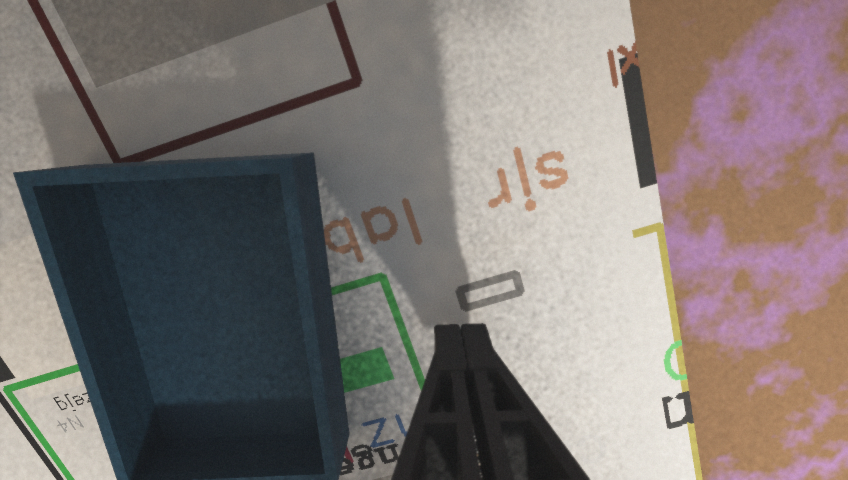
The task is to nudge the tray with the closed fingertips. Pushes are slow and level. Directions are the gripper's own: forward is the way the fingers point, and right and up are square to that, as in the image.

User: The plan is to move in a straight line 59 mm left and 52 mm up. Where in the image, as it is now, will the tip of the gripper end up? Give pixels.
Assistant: (263, 203)

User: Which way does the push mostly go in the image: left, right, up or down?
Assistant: left

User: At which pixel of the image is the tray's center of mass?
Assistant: (219, 323)

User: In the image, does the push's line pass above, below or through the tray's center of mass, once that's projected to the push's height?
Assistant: Above it

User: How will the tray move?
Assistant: It slides, and turns counterclockwise by about 20° (seen from above).

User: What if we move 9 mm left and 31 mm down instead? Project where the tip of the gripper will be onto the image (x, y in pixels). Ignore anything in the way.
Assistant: (435, 427)

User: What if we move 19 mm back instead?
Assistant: (466, 387)
